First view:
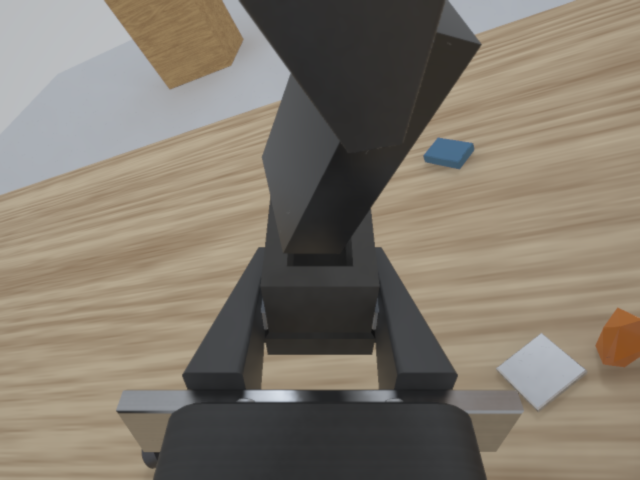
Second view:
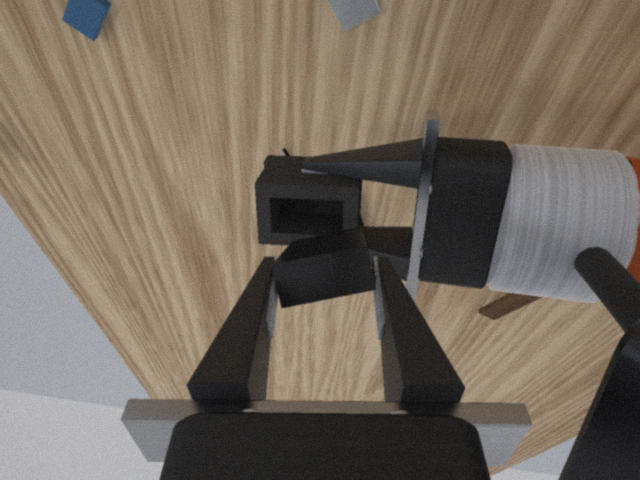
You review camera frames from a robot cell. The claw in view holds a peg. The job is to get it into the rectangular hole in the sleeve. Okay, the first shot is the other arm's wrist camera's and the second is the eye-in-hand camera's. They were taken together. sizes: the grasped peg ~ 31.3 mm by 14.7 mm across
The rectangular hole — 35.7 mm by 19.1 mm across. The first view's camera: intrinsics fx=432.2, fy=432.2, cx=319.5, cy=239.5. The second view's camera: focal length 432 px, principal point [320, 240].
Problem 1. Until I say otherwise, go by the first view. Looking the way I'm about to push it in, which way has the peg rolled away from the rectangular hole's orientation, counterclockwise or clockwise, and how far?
Counterclockwise, 15°.
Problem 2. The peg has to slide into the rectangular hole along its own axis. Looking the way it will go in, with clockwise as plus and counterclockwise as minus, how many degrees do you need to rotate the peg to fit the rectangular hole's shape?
+15°
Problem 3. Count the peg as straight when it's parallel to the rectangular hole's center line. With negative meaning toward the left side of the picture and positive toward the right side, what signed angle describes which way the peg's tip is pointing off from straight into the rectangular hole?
-20°
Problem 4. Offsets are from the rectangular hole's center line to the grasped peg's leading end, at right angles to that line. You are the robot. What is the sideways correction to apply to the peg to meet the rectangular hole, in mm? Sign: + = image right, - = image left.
+6 mm
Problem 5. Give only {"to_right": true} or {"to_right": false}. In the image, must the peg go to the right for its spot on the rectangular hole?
{"to_right": true}
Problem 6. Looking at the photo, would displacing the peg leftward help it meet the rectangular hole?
No
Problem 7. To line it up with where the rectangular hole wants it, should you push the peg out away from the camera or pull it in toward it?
Push out
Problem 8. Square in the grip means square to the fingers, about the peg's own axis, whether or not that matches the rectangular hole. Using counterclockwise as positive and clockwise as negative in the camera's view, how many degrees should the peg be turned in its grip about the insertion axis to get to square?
-13°
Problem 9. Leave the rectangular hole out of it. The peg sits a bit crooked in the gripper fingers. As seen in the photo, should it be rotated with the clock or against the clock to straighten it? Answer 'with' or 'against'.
with
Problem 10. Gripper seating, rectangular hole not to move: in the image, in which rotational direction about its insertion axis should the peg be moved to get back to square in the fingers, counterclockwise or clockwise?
Clockwise
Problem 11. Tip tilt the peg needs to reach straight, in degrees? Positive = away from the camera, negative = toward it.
-2°
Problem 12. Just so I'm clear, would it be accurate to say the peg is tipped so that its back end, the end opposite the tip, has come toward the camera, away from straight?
Yes
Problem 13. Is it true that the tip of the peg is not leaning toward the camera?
Yes
